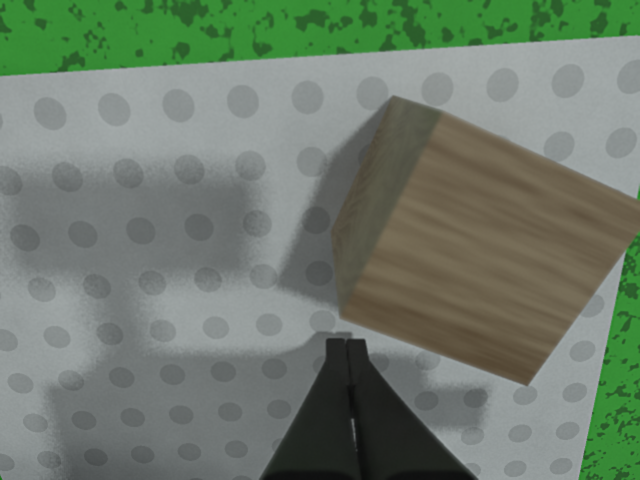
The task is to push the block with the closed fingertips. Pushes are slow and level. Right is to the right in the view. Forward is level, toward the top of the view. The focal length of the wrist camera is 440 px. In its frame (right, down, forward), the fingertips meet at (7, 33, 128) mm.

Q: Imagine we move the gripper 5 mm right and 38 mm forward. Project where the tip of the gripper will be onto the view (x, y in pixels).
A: (368, 230)

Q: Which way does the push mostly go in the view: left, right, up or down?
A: up

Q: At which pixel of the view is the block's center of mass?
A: (451, 222)

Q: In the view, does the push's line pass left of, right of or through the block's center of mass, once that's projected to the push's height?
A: Left of it

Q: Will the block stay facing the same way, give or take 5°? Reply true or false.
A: false
